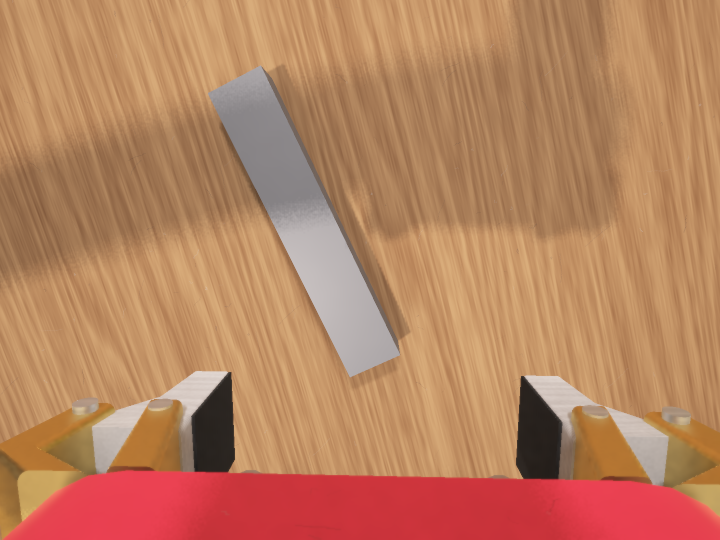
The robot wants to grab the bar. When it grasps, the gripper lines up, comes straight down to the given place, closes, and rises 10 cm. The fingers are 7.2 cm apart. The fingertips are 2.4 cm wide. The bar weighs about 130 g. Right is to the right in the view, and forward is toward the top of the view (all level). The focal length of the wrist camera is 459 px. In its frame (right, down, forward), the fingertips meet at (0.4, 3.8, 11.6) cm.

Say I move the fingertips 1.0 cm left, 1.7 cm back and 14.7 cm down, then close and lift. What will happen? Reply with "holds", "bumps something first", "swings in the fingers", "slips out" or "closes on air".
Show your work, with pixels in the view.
Open fingertips: (295, 324) and (420, 325)
Their height above the table: 2.1 cm
Way in: clear.
The fingers overlap it by 0.5 cm from their tips.
Width at the pads: 4.6 cm
Once gripped, the pads press on it head-on.
Weight: about 130 g
Center of mass: (310, 227), 6.2 cm horizontally from the middle of where it's gripped
The pads can hold that.
Answer: holds
